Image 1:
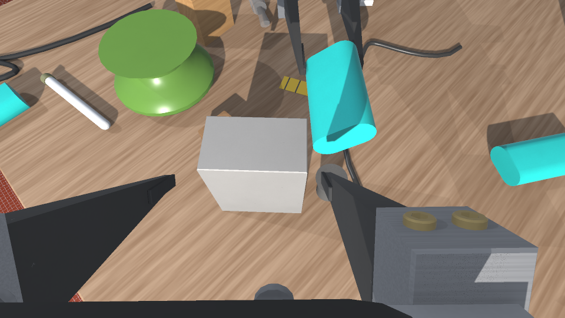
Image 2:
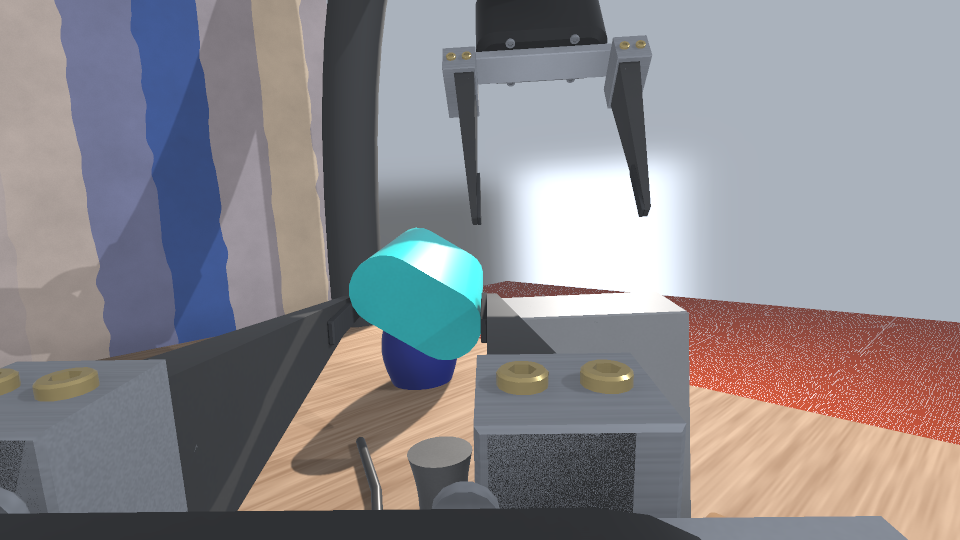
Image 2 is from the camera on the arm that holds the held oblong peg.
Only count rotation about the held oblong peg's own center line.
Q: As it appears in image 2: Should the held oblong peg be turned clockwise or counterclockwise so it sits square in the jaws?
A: Counterclockwise

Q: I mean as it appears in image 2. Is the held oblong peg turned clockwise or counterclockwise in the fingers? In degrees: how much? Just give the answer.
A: Clockwise, 32°

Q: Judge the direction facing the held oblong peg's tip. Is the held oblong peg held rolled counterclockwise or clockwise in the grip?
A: Counterclockwise

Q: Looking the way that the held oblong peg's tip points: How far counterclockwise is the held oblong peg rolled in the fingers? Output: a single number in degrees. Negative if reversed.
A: -32

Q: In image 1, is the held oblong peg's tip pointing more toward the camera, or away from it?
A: Toward
